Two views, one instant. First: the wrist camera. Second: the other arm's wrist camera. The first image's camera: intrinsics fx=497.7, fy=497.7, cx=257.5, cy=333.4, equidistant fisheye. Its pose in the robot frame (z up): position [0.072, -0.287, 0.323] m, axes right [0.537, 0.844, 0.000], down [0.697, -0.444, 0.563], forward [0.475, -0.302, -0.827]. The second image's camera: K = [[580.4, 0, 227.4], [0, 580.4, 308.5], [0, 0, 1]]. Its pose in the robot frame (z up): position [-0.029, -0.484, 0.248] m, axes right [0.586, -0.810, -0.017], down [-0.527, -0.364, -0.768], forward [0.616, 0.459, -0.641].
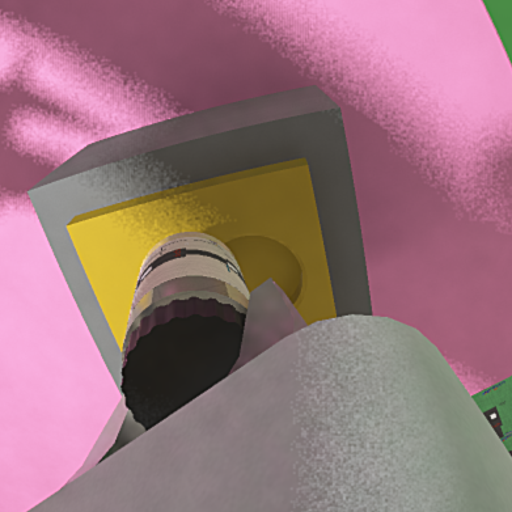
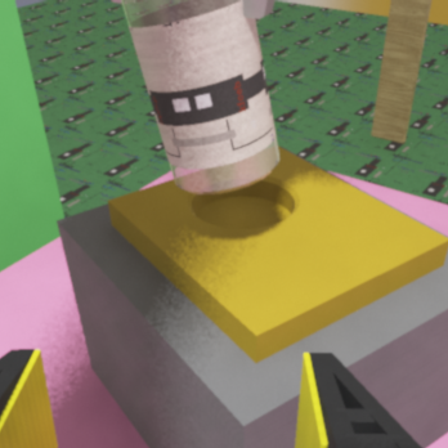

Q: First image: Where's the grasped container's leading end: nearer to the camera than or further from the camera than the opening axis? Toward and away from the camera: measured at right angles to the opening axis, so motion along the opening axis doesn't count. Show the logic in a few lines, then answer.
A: The first image: leading end at (189, 279), opening at (252, 283)
The second image: leading end at (227, 172), opening at (243, 199)
Let g be the gap along the axis, d the offset away from the first image's camera, and s the offset to the right in the first image
s ≈ -27.8 mm
In the first image it looks -1.1 mm out along the axis: 0.48 g + 0.87 d + 0.11 s = -1.1
In the second image it looks 10.3 mm out along the axis: 0.87 g + 0.12 d + 0.47 s = 10.3
Solving: g = 28.7 mm, d = -13.6 mm
=> Nearer
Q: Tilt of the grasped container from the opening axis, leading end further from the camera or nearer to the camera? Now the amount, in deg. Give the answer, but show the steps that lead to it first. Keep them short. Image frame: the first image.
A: If it were straight, the grasped container would be seen about 29° from end-on
It's seen about 18° from end-on
Its back end leans 29 - 18 = 11° nearer to the camera, so its leading end points further from the camera
=> Further, 11 degrees
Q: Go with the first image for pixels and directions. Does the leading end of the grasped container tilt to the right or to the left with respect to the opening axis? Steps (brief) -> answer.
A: Leading end at (189, 279)
50 mm back along its center line: (193, 329)
If it were straight, that would be at (172, 352)
The difference has a component of 19.0 px to the right
At about 3.09 px/mm, that's 19.0 / 3.09 = 6.1 mm
Its back end leans asin(6.1 / 50) = 7° that way, so its leading end points to the left
=> Left
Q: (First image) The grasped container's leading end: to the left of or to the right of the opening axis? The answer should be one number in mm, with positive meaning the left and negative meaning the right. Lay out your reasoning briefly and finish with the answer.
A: Leading end at (189, 279), opening at (252, 283)
Gap along the axis ≈ 28.7 mm
Pushed straight in, it lands at (197, 250)
Its miss has a component of 59.5 px to the left
Scale that way ≈ 2.14 px/mm
Offset = 59.5 / 2.14 = 27.8 mm
=> +27.8
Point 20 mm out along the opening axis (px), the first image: (252, 304)
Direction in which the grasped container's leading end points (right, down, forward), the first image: [-0.15, -0.42, 0.90]
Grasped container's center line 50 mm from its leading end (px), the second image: (195, 35)
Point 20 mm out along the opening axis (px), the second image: (243, 158)
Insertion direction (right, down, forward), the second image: [0.02, 0.77, 0.64]
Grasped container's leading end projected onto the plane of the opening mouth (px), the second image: (229, 234)
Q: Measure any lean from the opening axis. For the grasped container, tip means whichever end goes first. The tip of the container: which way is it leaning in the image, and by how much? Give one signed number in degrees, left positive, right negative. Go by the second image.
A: -12°
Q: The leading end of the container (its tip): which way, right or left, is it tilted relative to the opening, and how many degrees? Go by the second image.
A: Right, 12°
